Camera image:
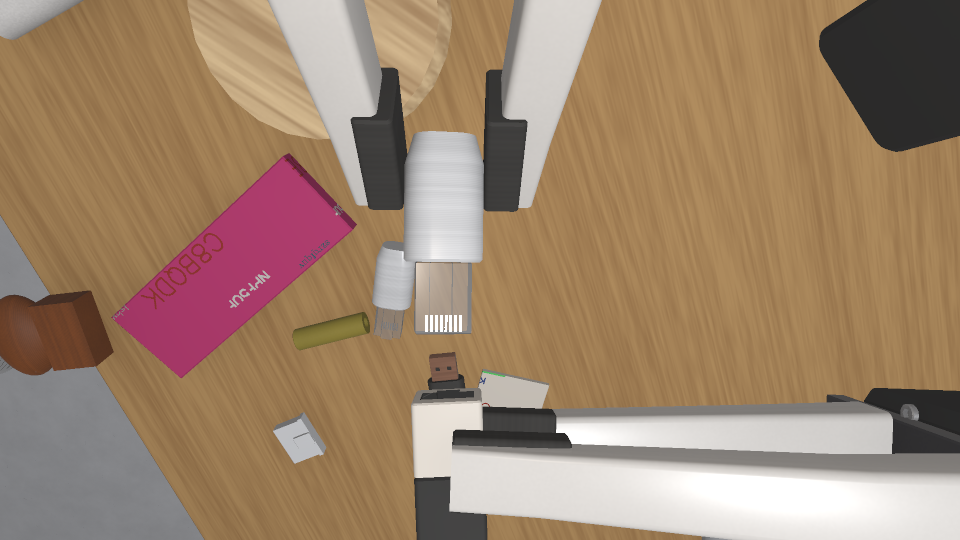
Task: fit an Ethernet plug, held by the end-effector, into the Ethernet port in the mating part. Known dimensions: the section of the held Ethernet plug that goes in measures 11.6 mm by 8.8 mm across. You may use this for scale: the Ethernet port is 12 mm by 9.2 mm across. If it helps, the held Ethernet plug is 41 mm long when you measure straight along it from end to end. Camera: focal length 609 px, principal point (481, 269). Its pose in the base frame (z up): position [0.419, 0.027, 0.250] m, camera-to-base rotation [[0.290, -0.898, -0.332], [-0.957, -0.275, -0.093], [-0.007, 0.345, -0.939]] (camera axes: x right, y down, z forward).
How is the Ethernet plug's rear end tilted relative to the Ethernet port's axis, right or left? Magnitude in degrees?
3° right

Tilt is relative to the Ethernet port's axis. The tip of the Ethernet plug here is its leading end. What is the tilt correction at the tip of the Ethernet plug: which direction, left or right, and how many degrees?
Right, 3°

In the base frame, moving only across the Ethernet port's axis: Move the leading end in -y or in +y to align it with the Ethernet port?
-y

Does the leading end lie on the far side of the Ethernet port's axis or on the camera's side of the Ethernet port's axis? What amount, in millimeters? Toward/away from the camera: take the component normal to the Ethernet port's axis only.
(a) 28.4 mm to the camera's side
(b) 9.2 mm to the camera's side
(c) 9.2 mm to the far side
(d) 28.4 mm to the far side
b

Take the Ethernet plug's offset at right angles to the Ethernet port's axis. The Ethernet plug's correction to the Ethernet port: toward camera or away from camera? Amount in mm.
Away from camera, 9.2 mm.

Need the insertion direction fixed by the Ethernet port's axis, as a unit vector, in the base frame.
[-0.89, -0.31, 0.34]

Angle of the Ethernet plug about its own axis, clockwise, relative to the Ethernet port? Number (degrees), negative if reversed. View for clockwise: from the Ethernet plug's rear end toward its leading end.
-8

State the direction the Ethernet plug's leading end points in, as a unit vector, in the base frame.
[-0.90, -0.26, 0.33]

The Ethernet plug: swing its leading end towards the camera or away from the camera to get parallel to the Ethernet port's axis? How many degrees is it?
0°

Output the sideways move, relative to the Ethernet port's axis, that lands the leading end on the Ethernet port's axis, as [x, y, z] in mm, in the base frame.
[-3.0, -0.9, -8.7]

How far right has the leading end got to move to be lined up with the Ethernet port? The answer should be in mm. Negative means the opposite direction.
0.6

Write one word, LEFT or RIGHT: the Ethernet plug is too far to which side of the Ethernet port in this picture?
LEFT

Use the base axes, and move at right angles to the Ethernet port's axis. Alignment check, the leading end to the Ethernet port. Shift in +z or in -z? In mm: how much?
8.7 mm -z

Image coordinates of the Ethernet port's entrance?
(447, 395)

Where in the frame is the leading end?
(442, 332)

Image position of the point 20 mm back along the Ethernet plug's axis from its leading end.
(443, 238)

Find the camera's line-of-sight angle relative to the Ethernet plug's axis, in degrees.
83

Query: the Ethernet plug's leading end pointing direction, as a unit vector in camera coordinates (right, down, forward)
[-0.01, 1.00, 0.01]

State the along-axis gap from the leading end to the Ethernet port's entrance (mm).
15.3

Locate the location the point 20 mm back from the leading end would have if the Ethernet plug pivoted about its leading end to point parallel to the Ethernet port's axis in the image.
(438, 238)

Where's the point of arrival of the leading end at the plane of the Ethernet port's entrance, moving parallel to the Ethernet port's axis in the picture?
(445, 404)

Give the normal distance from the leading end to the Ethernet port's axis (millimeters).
9.2
